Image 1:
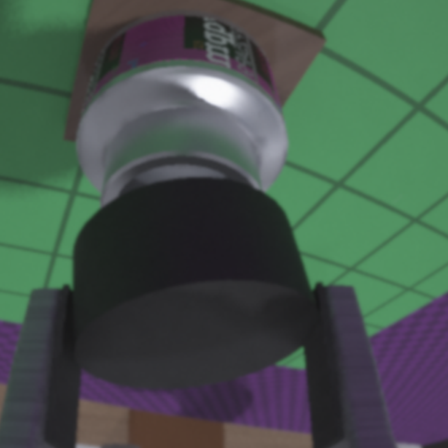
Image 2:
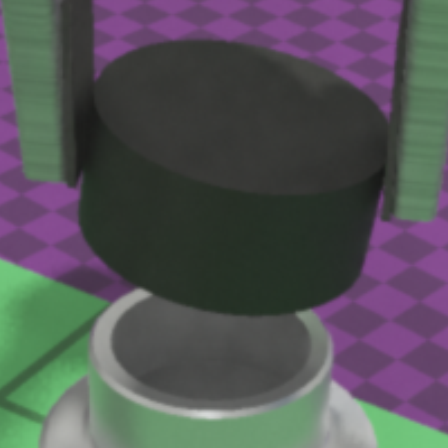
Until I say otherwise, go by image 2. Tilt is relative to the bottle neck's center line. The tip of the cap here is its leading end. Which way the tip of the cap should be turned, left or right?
It should be turned to the right.
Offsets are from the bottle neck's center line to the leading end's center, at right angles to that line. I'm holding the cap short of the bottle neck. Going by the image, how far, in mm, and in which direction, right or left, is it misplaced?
1 mm, right
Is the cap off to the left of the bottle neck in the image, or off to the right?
It's off to the right.
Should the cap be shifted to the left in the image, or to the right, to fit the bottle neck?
It should be shifted to the left.
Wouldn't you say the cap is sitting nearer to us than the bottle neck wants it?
No
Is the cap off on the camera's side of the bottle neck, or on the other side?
the other side
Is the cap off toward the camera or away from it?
away
